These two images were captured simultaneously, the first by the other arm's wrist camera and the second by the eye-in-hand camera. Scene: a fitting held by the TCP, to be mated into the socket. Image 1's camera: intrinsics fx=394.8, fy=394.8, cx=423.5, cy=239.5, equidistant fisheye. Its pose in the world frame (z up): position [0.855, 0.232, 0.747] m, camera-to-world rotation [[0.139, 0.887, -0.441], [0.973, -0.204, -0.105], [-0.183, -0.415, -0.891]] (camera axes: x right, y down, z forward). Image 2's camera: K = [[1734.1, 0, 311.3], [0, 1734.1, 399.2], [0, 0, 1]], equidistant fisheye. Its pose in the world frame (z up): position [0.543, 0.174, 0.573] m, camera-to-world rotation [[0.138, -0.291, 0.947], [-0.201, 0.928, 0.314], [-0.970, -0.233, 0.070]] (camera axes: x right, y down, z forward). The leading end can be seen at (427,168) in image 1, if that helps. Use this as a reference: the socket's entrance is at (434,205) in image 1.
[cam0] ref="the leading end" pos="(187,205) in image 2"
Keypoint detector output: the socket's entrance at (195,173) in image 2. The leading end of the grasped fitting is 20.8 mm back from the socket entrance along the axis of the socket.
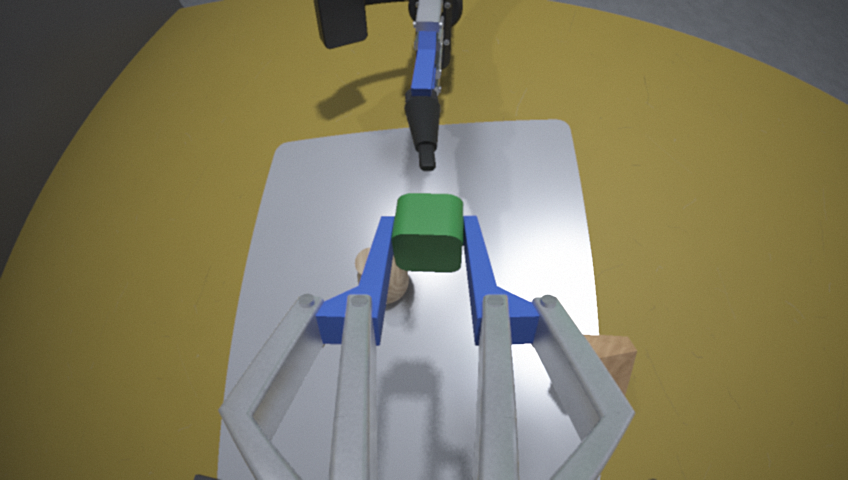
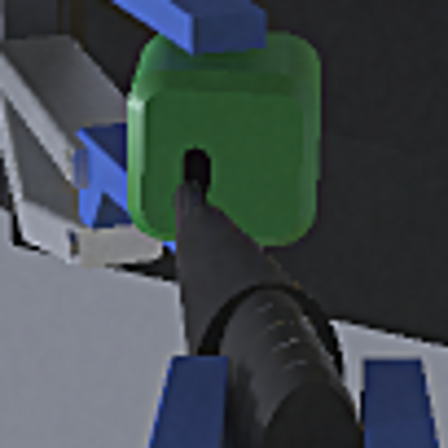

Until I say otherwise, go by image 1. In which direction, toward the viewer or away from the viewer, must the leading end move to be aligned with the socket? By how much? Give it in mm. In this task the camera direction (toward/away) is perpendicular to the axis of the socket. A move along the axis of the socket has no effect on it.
toward, 1 mm
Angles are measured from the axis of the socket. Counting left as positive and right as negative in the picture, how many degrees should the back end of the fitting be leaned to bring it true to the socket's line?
-6°
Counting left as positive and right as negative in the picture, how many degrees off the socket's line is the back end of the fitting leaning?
6°
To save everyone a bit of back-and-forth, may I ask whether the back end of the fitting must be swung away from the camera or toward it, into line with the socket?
Toward
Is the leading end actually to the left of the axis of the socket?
yes
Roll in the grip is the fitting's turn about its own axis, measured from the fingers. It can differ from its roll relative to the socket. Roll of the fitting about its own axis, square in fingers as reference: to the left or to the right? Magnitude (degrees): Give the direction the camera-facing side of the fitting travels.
right, 1°
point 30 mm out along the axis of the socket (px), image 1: (438,153)
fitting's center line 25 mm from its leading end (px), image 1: (425,139)
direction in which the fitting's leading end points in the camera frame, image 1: [0.04, 0.70, -0.71]
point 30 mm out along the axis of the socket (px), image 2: (179,265)
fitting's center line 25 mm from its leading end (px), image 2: (215,266)
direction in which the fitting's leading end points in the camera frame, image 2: [-0.19, -0.38, 0.91]
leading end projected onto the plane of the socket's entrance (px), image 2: (198,146)
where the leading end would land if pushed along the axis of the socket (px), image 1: (424,205)
